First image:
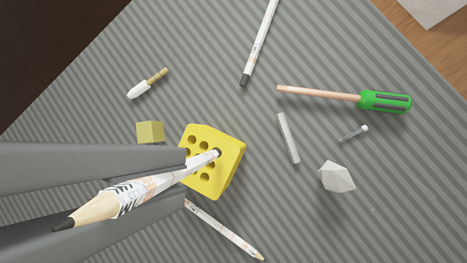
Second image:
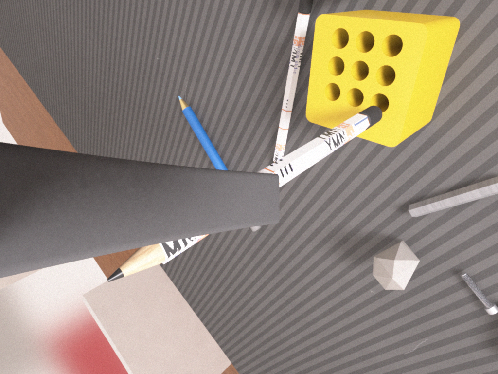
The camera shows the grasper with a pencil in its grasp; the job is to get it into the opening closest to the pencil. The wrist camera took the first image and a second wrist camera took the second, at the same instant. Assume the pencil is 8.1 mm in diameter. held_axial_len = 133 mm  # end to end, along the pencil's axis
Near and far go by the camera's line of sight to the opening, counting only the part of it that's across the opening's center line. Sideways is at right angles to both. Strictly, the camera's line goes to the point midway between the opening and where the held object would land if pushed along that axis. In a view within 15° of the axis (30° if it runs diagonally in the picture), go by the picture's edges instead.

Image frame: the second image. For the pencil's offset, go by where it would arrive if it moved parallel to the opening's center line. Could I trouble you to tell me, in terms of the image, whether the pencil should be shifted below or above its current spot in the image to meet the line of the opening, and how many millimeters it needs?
Above, 3 mm
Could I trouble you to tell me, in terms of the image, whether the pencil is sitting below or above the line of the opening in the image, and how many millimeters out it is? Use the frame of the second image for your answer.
Below, 3 mm
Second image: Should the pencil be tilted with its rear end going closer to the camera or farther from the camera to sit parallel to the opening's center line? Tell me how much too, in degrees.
Closer, 1°
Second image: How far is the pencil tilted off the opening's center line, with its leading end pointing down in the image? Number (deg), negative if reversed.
-2
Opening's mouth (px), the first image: (216, 152)
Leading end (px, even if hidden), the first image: (217, 152)
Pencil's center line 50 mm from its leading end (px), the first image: (198, 161)
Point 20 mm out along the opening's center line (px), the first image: (208, 154)
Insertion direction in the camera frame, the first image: [0.20, 0.00, 0.98]
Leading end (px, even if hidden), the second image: (374, 113)
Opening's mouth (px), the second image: (379, 103)
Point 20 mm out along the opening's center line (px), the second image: (358, 113)
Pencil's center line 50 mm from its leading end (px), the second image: (314, 151)
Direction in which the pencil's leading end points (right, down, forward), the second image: [0.67, -0.41, 0.62]
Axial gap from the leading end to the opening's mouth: 6 mm
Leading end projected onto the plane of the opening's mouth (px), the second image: (381, 110)
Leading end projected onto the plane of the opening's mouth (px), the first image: (219, 152)
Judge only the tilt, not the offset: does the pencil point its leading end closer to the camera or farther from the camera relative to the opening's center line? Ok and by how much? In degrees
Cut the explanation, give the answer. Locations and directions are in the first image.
Farther, 2°
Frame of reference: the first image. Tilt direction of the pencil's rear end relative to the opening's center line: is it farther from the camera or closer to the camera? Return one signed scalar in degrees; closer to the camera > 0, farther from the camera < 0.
+2
